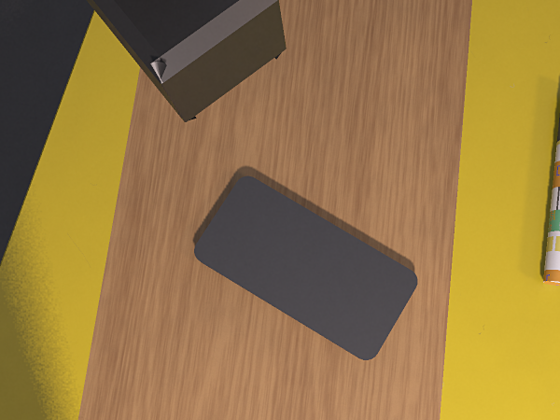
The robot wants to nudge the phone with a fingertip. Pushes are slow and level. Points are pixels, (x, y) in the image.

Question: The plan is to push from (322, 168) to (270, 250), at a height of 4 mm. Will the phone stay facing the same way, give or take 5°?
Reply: No.
